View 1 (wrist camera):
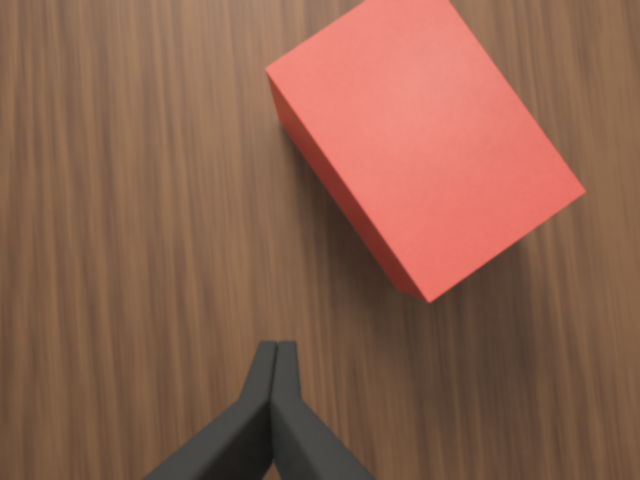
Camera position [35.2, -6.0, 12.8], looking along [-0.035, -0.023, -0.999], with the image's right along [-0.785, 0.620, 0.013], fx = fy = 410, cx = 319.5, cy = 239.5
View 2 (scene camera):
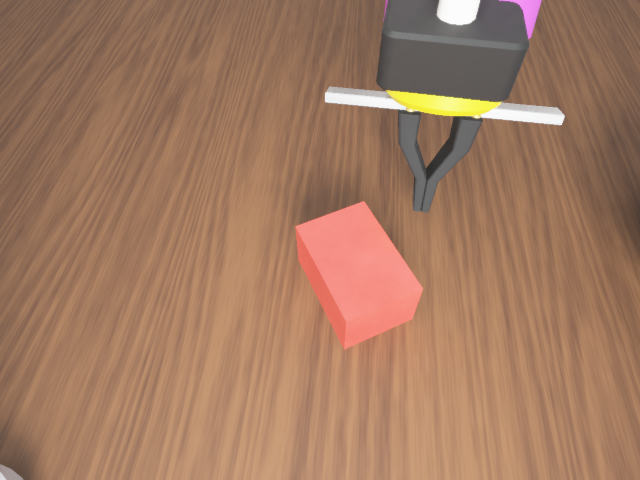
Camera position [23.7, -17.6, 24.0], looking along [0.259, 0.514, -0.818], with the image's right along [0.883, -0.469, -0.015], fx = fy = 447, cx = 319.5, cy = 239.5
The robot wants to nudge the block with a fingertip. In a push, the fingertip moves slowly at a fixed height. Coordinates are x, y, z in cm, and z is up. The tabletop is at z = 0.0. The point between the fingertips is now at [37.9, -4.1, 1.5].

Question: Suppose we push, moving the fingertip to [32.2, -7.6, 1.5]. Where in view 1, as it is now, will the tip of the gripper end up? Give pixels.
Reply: [365, 145]

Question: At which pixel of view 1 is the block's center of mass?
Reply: [407, 150]

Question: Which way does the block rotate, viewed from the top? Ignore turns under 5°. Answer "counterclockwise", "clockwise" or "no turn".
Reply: clockwise
